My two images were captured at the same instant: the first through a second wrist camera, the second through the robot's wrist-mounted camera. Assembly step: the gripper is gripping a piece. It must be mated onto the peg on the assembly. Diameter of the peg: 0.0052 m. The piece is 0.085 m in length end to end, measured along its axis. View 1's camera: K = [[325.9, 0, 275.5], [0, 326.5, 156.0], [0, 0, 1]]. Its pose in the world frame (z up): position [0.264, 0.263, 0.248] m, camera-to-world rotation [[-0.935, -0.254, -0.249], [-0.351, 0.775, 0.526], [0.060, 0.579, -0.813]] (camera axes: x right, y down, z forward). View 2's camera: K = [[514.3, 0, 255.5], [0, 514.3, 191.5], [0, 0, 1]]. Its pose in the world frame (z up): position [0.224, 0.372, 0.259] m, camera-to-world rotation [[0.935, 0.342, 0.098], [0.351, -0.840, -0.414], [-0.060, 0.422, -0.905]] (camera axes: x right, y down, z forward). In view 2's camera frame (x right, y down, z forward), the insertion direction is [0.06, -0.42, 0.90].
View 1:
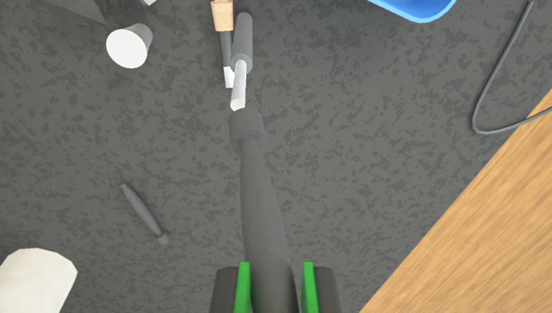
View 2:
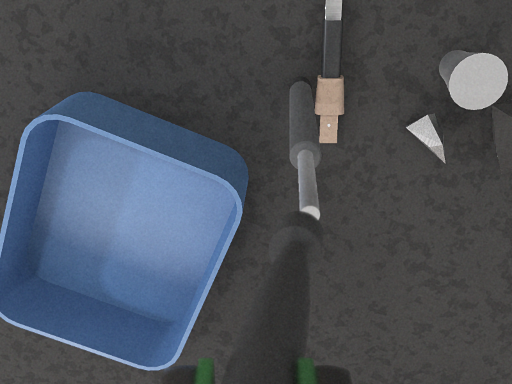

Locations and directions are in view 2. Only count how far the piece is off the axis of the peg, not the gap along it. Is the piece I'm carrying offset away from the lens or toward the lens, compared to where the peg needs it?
It's offset toward the lens.
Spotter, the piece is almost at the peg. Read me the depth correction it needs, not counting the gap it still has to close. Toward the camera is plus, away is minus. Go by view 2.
-1 mm
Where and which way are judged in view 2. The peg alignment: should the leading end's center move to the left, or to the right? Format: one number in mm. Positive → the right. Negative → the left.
3
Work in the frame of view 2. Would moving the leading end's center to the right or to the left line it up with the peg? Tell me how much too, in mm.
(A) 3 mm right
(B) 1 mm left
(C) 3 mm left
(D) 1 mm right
A
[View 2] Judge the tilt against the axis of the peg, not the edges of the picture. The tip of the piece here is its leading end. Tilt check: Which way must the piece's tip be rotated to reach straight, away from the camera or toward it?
The tip must be rotated 10° toward the camera.
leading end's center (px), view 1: (245, 121)
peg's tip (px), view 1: (237, 105)
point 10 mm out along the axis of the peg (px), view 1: (236, 118)
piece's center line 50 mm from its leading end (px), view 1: (266, 255)
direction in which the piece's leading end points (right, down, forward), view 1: [-0.17, -0.70, 0.70]
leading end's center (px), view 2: (299, 233)
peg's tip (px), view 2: (309, 214)
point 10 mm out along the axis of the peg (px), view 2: (311, 234)
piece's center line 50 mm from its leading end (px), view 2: (270, 348)
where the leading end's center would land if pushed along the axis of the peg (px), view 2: (298, 212)
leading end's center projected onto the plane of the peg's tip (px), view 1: (245, 106)
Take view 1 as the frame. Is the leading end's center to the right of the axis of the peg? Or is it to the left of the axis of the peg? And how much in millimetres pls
right, 3 mm
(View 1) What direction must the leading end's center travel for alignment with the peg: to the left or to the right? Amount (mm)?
left, 3 mm
